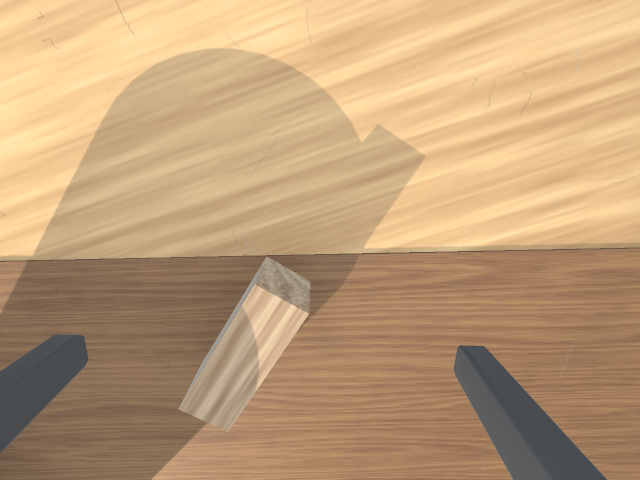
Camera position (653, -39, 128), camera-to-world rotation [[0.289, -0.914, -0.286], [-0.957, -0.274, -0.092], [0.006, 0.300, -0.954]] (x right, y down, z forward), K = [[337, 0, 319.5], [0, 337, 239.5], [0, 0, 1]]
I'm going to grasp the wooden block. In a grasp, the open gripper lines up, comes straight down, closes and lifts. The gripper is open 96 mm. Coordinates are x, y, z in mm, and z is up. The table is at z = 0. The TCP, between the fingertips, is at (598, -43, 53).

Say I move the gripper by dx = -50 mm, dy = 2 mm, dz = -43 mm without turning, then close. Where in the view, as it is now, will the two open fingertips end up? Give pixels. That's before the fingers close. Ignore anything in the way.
(137, 383) and (364, 389)

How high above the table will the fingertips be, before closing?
11 mm

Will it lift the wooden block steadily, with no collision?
Yes.

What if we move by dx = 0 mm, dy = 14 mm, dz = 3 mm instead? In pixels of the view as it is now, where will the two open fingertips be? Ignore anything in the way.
(20, 342) and (410, 353)

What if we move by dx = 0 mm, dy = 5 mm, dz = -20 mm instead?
(113, 305) and (417, 314)

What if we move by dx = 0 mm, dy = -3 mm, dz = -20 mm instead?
(140, 311) and (440, 320)

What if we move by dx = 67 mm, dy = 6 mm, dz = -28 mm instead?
(152, 84) and (491, 98)

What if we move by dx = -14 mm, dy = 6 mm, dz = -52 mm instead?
(149, 296) and (379, 303)

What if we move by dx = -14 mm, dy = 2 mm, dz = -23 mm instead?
(121, 340) and (406, 348)

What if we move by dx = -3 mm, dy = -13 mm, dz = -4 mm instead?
(141, 361) and (486, 370)
